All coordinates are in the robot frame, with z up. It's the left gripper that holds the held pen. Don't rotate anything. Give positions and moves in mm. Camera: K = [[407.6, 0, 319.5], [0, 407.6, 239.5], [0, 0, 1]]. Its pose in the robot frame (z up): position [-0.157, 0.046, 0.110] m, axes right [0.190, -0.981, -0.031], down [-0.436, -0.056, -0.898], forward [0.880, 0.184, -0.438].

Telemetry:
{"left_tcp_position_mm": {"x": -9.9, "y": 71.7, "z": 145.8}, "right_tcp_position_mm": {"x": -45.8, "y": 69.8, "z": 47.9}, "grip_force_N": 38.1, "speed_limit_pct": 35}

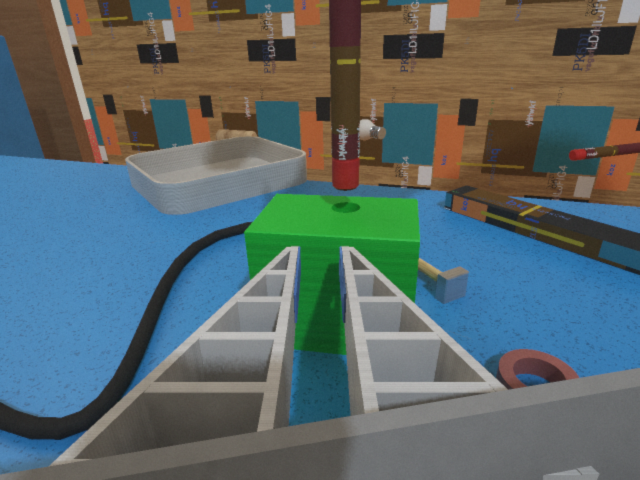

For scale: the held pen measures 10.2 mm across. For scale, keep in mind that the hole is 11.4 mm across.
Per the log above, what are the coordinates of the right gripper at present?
{"x": -45.8, "y": 69.8, "z": 47.9}

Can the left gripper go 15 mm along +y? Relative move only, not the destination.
{"x": 0.0, "y": 15.0, "z": 0.0}

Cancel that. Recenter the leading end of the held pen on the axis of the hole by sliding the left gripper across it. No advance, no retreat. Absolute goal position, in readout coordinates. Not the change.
{"x": -9.3, "y": 71.7, "z": 145.8}
